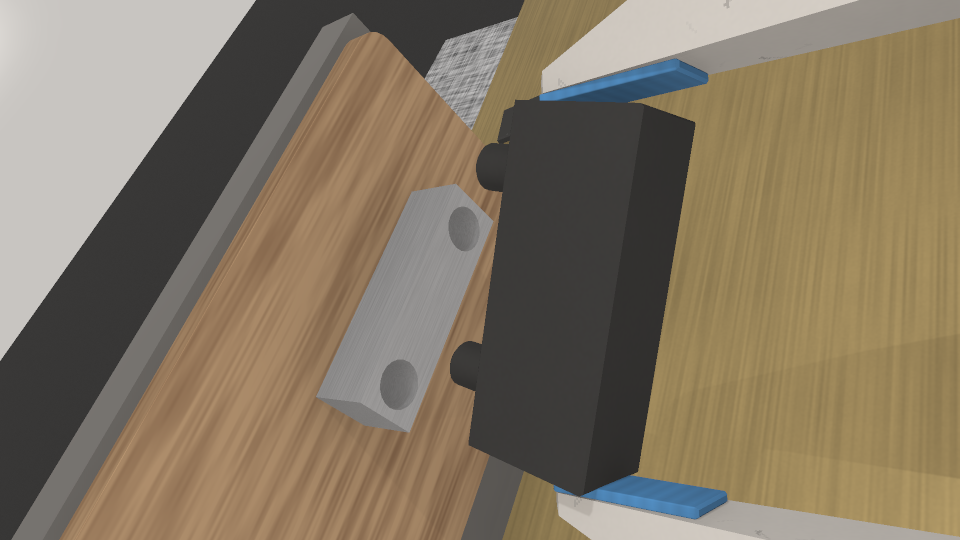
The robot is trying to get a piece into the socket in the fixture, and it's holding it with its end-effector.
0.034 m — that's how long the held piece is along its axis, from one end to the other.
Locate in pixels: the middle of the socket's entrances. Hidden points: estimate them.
[433, 302]

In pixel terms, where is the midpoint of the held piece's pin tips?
[476, 265]

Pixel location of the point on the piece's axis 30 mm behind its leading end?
[617, 299]

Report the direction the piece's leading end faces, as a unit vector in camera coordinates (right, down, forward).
[-0.73, -0.18, 0.66]

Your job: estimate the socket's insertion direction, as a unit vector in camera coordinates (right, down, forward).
[-0.74, 0.05, 0.67]

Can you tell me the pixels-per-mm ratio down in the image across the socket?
5.0

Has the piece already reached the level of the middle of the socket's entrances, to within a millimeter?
no

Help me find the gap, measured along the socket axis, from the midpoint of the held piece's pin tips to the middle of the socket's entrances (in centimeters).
1.59 cm

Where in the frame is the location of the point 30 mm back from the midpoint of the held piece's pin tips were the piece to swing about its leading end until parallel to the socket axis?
[618, 256]

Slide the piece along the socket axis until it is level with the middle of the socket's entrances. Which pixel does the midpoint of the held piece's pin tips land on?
[417, 270]

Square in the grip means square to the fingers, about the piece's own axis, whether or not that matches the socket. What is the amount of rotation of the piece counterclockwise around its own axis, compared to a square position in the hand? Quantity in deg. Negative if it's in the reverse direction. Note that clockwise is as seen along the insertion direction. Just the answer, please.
0

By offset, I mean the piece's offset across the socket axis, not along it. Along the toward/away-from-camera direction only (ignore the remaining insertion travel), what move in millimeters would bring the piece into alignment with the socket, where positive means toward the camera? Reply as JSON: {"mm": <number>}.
{"mm": -4.0}

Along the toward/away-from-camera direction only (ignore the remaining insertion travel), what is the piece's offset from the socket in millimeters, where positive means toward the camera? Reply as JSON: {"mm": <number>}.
{"mm": 4.0}

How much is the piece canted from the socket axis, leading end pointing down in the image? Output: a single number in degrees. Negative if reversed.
-13

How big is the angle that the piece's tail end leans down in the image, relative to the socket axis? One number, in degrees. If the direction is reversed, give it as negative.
13

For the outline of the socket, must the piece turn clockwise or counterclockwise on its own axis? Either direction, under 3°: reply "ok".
clockwise

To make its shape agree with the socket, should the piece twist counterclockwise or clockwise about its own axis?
clockwise
